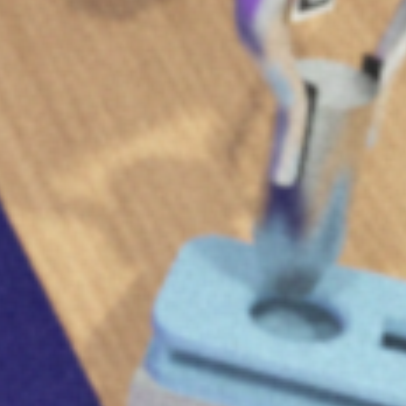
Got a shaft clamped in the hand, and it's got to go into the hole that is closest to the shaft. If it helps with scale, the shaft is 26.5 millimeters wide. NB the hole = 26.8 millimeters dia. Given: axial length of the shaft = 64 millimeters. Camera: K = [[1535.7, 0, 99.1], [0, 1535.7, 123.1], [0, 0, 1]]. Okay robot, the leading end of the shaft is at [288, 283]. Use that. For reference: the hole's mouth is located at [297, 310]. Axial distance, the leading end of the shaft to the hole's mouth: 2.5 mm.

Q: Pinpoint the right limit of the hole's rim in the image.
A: [345, 320]
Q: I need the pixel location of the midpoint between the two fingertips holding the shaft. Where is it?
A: [323, 162]
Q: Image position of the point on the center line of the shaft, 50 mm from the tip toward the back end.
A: [319, 129]
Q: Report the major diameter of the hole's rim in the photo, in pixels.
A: 97 px
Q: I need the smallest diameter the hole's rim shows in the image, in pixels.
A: 54 px
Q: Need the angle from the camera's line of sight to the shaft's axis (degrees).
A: 57 degrees
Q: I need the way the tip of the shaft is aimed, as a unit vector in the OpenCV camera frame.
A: [-0.10, 0.87, 0.48]
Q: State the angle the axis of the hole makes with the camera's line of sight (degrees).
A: 56 degrees
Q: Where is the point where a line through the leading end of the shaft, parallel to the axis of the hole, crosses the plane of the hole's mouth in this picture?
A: [287, 291]
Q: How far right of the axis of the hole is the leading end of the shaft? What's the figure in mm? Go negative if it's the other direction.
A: -3.7
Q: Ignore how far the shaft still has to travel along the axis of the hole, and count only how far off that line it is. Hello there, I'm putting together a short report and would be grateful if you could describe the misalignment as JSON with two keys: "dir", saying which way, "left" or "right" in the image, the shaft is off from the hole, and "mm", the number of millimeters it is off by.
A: {"dir": "left", "mm": 3.7}
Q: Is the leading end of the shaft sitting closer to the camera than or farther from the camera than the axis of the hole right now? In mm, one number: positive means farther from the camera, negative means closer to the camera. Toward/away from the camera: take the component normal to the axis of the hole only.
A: 8.4
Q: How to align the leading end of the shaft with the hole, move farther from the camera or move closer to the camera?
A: Closer
